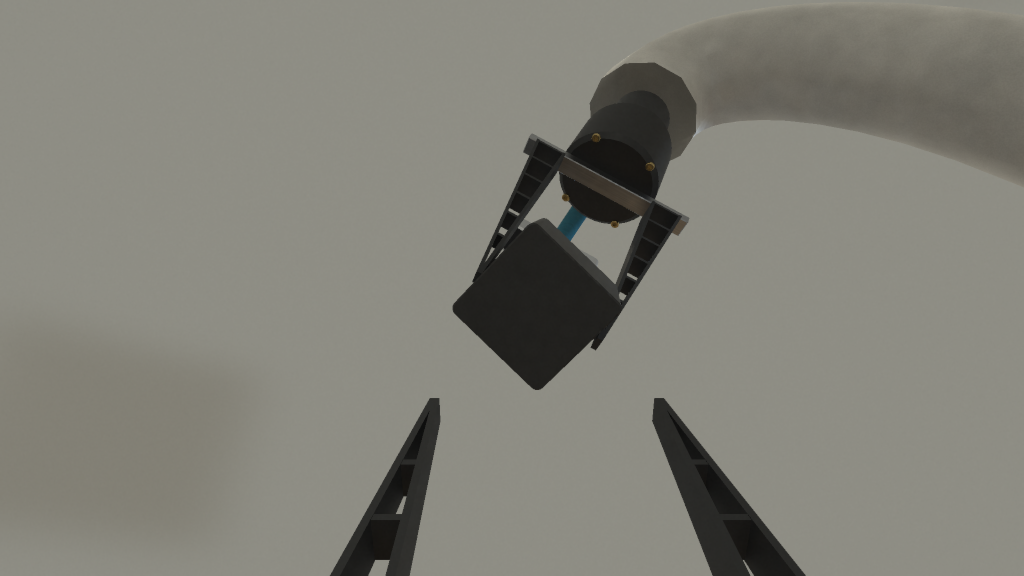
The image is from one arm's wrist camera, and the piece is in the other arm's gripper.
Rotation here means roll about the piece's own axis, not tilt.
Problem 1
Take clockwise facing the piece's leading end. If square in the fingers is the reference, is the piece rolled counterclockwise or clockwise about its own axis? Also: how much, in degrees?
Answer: clockwise, 15°
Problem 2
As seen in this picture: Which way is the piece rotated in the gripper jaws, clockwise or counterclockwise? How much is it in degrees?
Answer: clockwise, 15°
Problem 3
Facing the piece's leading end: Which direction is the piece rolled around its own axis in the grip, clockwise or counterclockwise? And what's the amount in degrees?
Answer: clockwise, 15°
